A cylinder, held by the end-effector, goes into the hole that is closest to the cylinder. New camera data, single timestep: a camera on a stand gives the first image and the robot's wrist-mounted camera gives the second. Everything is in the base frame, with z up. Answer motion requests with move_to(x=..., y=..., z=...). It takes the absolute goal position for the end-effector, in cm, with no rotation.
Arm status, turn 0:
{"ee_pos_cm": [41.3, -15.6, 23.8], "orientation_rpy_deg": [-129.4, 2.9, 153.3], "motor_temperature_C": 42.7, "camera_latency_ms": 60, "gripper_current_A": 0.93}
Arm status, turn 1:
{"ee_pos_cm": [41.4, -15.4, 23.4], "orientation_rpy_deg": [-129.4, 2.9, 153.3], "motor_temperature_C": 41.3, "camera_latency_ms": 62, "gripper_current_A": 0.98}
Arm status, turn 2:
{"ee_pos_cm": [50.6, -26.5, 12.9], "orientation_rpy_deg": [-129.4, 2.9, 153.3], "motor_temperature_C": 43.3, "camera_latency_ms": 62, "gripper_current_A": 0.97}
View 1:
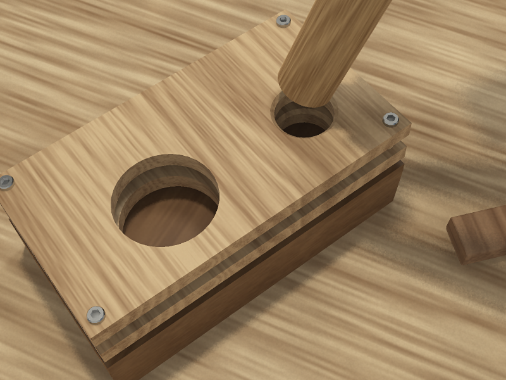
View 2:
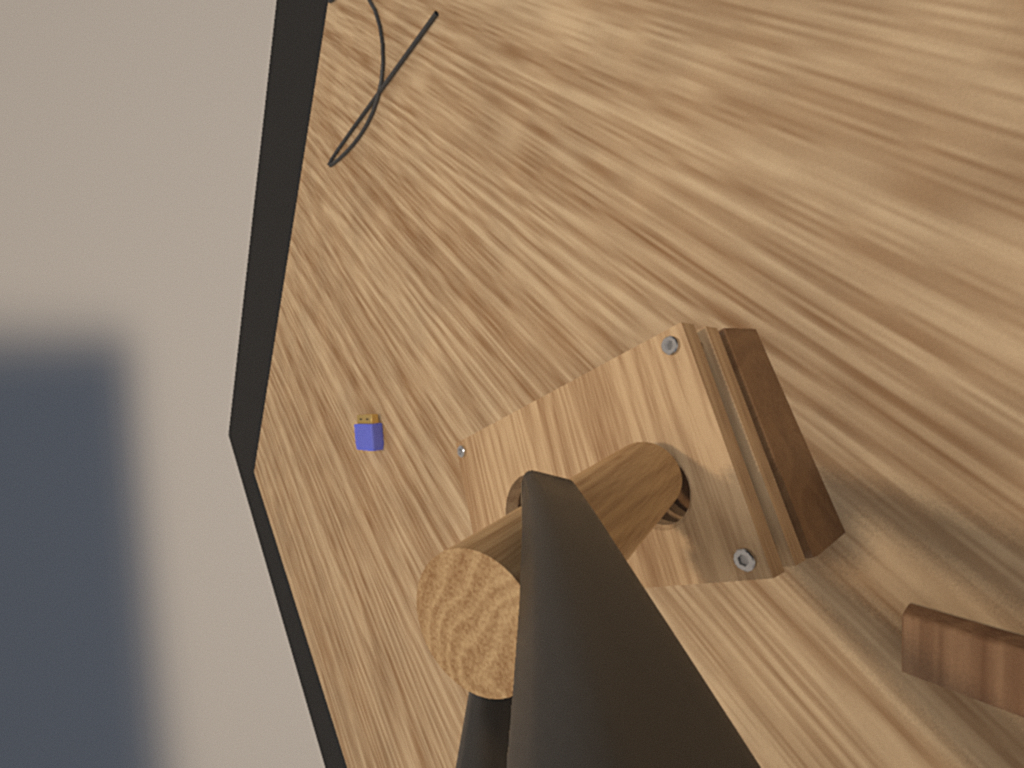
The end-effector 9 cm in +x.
move_to(x=59.6, y=-26.5, z=12.9)
